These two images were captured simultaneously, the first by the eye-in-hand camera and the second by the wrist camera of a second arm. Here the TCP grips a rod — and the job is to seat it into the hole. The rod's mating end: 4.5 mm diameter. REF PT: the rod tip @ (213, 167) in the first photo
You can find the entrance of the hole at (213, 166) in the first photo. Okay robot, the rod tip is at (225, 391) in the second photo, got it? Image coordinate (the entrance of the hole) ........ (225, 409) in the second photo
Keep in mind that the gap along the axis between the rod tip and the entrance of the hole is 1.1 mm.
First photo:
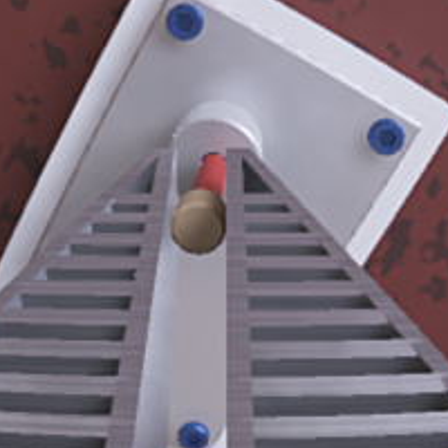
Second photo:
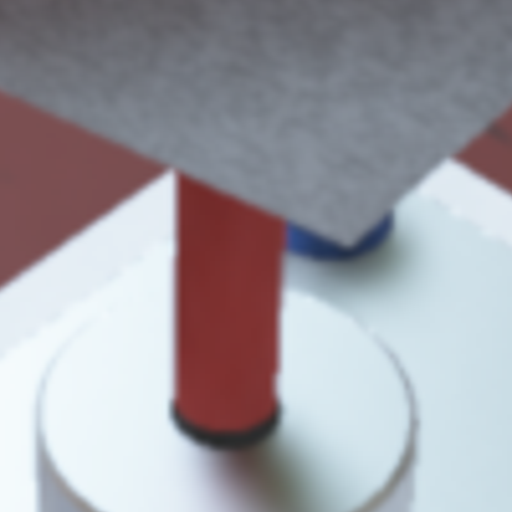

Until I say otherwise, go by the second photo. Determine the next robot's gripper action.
It's lined up and straight, so slide it straight in.
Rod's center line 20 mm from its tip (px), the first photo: (204, 203)
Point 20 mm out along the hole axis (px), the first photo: (205, 200)
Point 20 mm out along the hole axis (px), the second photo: (234, 45)
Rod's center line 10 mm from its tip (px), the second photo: (229, 217)
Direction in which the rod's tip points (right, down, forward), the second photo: [-0.02, 0.73, 0.68]
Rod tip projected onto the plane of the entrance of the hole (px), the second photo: (225, 408)
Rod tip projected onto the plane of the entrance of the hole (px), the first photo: (213, 165)
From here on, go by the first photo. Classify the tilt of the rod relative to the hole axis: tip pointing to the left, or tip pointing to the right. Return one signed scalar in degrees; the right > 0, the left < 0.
0
